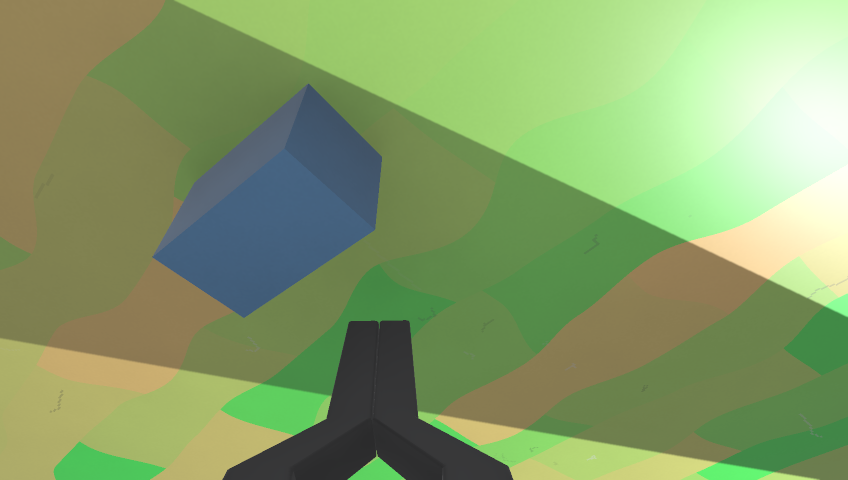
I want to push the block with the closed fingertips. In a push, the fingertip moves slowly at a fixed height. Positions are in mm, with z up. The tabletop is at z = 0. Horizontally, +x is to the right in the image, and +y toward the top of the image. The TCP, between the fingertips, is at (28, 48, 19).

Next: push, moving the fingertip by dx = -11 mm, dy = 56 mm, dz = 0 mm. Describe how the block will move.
It slides, and turns counterclockwise by about 50° (seen from above).
